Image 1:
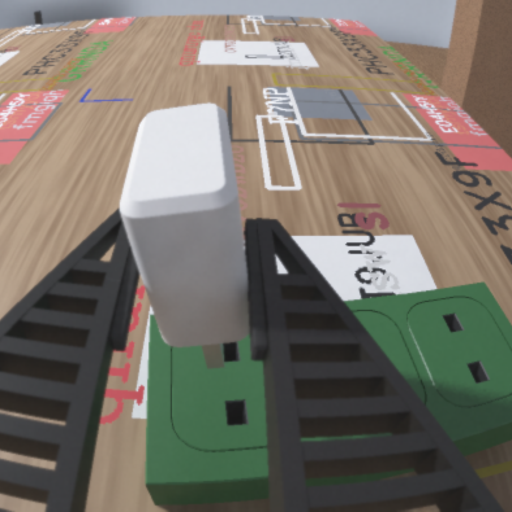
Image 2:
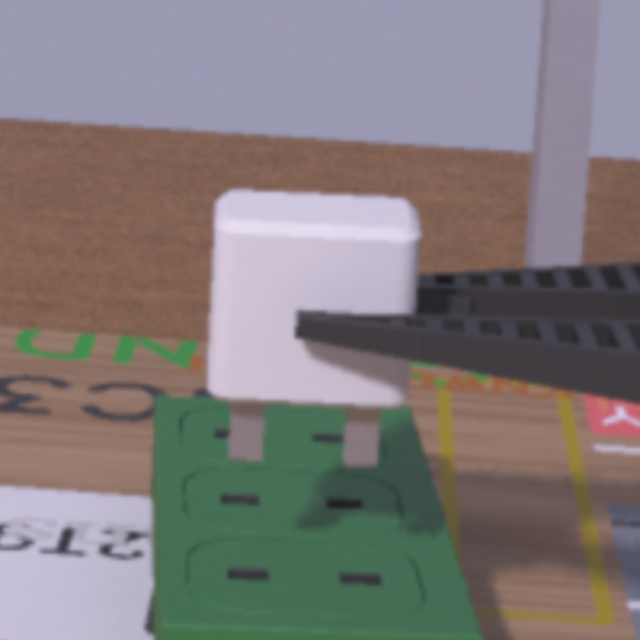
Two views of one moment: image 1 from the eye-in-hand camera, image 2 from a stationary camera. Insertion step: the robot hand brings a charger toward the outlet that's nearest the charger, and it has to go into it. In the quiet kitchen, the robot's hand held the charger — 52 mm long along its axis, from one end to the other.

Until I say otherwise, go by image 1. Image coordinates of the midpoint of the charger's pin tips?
(214, 323)
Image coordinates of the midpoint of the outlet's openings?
(232, 380)
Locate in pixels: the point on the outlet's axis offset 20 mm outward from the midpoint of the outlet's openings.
(235, 341)
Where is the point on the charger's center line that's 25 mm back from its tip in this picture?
(199, 252)
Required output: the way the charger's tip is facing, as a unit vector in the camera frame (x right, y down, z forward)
[0.13, 0.81, 0.57]
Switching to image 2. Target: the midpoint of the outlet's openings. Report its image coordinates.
(304, 576)
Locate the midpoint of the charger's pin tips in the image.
(302, 460)
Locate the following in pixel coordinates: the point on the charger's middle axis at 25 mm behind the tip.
(309, 340)
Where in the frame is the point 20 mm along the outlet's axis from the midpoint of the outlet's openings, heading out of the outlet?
(310, 479)
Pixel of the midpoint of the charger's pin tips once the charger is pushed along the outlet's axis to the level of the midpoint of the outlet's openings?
(294, 586)
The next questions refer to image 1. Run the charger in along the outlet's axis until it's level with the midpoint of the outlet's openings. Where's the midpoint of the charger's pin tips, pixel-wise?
(214, 375)
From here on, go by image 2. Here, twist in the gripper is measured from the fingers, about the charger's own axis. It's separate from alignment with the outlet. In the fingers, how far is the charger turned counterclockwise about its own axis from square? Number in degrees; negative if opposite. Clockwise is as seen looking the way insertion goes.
3
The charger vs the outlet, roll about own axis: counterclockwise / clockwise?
Clockwise
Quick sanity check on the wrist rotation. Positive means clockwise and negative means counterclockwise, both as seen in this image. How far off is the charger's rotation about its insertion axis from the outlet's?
2°
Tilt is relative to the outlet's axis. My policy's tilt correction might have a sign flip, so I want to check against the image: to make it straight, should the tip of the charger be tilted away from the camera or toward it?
The tip should be tilted toward the camera.
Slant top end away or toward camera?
away
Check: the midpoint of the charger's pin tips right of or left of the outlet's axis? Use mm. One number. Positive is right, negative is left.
-2
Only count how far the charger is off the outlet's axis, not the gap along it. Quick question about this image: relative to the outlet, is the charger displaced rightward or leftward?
It's displaced leftward.
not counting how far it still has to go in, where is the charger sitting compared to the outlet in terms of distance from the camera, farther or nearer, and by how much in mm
nearer, 5 mm
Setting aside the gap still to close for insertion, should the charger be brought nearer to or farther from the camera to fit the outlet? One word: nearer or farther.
farther
